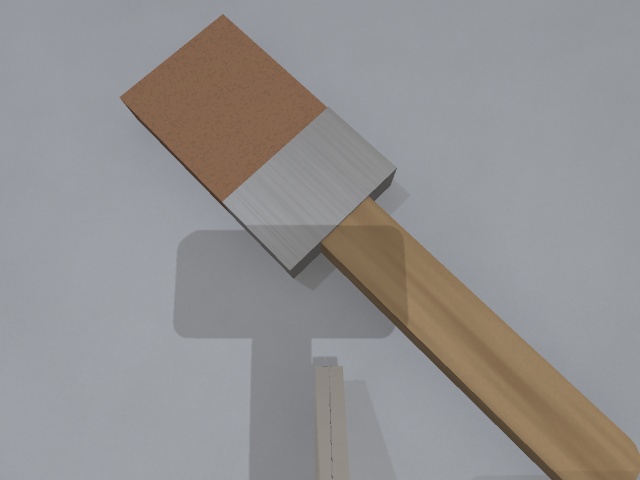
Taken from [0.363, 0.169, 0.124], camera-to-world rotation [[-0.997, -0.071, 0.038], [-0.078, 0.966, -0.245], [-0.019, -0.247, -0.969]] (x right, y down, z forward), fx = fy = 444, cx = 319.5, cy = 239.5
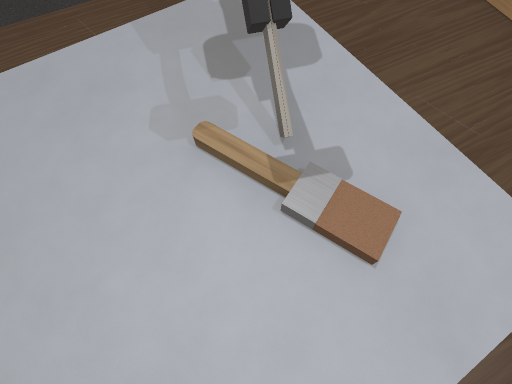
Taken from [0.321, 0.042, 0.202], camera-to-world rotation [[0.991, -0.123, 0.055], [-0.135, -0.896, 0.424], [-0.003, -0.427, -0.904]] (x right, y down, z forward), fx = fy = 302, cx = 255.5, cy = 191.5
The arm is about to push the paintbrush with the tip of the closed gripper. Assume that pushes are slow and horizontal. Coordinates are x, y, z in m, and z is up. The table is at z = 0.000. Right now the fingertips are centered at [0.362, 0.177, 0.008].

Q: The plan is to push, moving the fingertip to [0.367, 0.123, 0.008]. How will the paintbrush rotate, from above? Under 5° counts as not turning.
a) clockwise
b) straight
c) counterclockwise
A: b

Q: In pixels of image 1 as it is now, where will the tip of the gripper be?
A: [327, 181]

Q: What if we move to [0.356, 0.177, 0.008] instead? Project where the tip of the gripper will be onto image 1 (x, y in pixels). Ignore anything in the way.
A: [356, 387]

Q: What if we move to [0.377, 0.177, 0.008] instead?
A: [272, 380]
